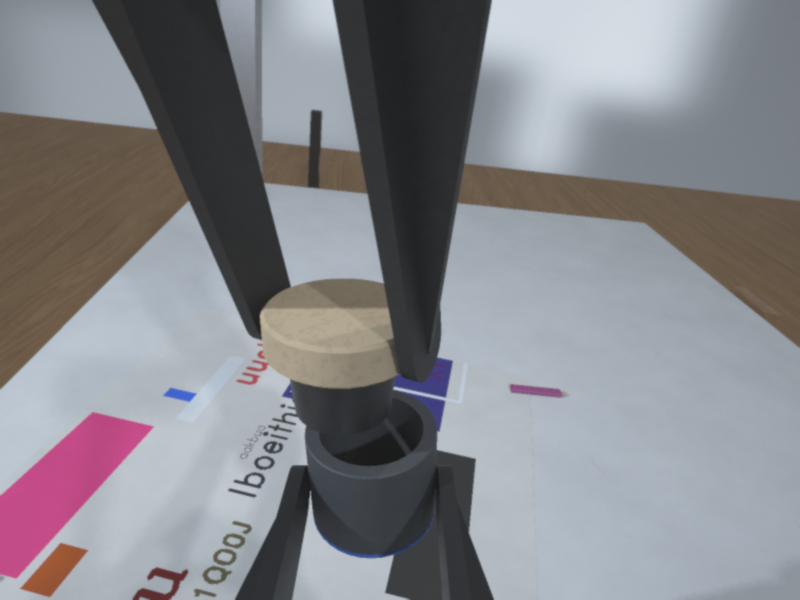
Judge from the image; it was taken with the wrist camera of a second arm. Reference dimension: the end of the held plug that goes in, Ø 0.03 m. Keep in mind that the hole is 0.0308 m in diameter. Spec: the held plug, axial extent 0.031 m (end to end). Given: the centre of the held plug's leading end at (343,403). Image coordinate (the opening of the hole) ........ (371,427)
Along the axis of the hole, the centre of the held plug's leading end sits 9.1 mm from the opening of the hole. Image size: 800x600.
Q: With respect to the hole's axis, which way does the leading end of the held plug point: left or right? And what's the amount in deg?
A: 2° left
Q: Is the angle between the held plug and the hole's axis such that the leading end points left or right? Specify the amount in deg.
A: 2° left
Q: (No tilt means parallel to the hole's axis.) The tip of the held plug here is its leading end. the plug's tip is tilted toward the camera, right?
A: yes
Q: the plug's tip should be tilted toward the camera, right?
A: no
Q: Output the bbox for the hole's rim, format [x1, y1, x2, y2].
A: [318, 395, 423, 465]
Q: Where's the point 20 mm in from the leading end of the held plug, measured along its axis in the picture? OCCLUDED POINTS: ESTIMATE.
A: (342,343)
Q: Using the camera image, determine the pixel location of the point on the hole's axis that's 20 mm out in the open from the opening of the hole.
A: (369,371)
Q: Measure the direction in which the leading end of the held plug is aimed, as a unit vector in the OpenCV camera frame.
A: [-0.04, 0.90, 0.43]
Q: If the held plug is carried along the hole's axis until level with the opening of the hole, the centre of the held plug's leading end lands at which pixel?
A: (344,428)
